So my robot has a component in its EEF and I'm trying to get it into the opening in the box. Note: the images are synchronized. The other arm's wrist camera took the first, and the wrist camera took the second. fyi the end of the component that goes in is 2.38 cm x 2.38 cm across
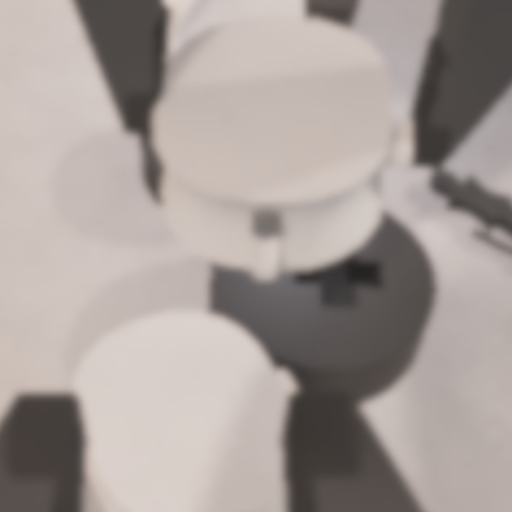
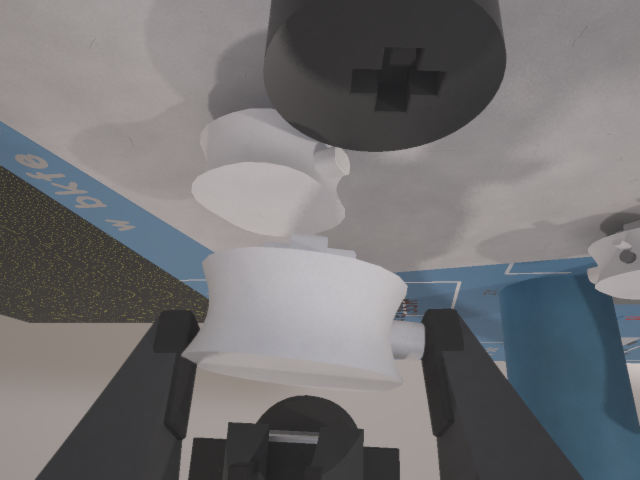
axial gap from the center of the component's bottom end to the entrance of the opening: 43.1 mm
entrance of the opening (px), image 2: [396, 83]
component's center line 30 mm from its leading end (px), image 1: [272, 105]
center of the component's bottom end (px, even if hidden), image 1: [272, 202]
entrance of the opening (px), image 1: [337, 271]

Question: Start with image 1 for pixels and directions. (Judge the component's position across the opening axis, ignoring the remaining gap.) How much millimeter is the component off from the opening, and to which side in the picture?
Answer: 19.1 mm to the left
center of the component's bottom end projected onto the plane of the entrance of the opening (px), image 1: [260, 310]

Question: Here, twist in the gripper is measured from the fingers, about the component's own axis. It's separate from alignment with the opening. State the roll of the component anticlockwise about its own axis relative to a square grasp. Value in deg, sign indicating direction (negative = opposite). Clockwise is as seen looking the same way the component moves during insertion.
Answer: 0
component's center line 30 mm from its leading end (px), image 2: [294, 369]
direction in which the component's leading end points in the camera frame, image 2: [0.11, -0.92, 0.38]

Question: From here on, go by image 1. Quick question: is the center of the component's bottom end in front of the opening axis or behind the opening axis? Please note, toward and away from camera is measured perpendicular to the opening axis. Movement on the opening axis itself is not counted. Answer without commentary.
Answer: in front
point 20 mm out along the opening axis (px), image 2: [398, 147]

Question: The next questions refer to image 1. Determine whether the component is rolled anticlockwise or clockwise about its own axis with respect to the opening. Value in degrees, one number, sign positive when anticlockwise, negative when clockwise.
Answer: -2
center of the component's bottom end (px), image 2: [309, 251]
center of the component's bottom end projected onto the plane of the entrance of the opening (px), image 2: [317, 117]

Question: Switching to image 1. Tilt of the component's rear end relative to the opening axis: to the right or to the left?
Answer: left
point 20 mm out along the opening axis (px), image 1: [347, 224]

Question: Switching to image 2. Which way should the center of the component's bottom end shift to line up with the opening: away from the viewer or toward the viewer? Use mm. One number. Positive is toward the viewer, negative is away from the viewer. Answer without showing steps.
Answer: 13.9

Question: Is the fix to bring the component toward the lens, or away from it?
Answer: Toward the lens, 13.9 mm.
